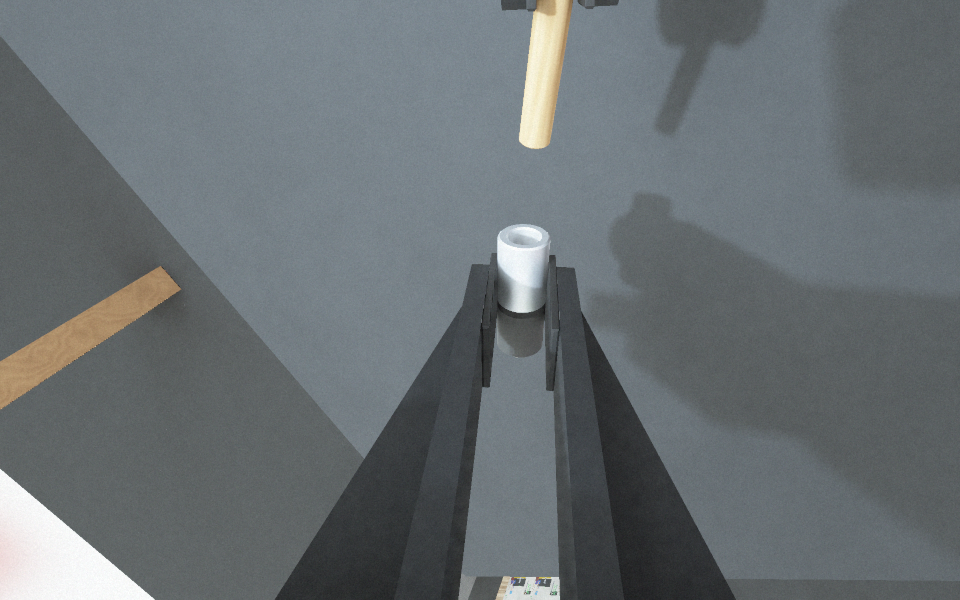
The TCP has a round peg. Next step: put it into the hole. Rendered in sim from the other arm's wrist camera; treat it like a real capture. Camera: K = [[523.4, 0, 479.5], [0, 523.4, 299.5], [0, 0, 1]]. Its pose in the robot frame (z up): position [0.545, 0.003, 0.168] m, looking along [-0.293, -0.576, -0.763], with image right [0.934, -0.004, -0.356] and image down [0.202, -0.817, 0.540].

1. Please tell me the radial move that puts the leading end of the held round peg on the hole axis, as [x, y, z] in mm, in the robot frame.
[-0.3, -0.1, 3.4]
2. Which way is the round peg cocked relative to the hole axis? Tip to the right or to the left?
Left
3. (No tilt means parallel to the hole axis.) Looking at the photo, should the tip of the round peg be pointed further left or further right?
It should be pointed further right.
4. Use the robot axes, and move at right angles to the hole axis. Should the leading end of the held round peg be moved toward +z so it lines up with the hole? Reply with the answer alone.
Yes
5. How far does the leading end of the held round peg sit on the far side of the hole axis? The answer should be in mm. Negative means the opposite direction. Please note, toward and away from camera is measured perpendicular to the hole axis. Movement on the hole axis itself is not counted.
3.2
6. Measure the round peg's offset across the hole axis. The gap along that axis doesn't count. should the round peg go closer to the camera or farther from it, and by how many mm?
closer to the camera, 3.2 mm
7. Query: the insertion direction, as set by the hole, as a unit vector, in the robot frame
[0.00, -1.00, -0.03]
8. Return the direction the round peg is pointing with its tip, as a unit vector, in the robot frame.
[-0.13, -0.98, -0.18]
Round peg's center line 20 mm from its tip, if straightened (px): [540, 25]
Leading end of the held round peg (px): [534, 141]
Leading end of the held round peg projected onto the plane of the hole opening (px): [530, 228]
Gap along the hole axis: 19.0 mm
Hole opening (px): [524, 235]
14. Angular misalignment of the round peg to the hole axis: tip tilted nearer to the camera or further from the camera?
Further
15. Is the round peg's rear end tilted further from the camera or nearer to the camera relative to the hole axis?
Nearer
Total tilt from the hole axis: 12°
